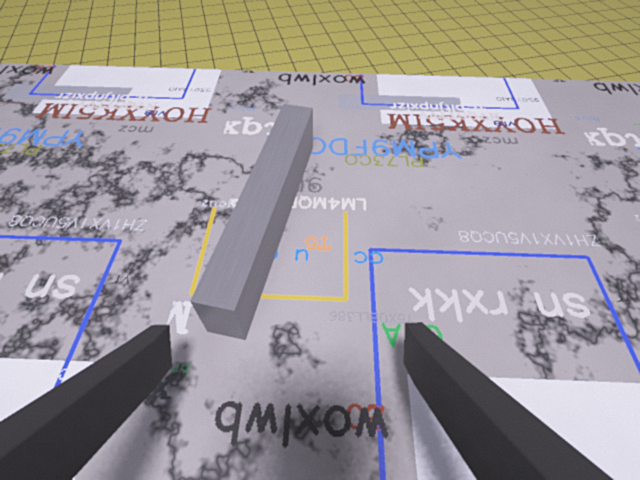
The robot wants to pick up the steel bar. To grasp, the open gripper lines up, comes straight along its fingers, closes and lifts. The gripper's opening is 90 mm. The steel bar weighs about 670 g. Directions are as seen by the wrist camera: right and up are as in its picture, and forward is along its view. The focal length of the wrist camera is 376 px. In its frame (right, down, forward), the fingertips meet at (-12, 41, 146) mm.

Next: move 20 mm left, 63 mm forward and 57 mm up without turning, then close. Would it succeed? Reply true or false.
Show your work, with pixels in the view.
Open fingertips: (180, 210) and (343, 210)
Their height above the table: 13 mm
Way in: clear.
The fingers overlap it by 34 mm from their tips.
Width at the pads: 26 mm
Once gripped, the pads press on it head-on.
Weight: about 670 g
Center of mass: (267, 204)
The pads can hold that.
Answer: true
